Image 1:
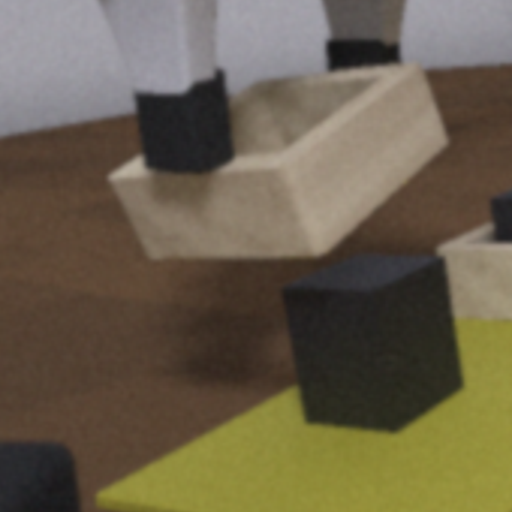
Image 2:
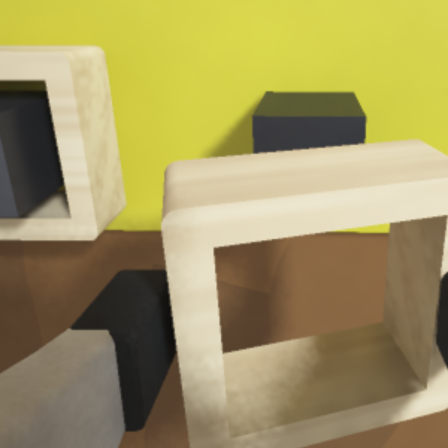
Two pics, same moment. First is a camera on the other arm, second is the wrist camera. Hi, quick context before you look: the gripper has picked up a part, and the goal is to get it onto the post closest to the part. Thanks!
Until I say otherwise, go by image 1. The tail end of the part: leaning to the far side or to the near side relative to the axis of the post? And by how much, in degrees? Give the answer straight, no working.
near side, 11°
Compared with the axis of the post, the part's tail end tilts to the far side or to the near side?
near side
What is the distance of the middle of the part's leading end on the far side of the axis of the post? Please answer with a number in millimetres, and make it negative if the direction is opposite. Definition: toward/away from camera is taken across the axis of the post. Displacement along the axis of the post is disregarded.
9.5
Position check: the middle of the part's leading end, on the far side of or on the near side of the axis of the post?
far side
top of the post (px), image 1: (364, 271)
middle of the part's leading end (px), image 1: (303, 198)
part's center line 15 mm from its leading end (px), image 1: (275, 131)
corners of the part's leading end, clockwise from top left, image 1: (143, 259), (288, 152), (452, 140), (323, 257)
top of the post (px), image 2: (308, 170)
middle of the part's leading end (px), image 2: (304, 264)
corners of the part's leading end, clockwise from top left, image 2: (162, 161), (425, 137), (406, 339), (190, 385)
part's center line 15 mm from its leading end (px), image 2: (330, 317)
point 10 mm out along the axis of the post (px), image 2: (308, 188)
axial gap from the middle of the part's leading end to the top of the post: 14.8 mm
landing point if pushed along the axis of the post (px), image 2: (305, 227)
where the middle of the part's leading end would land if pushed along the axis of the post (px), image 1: (315, 269)
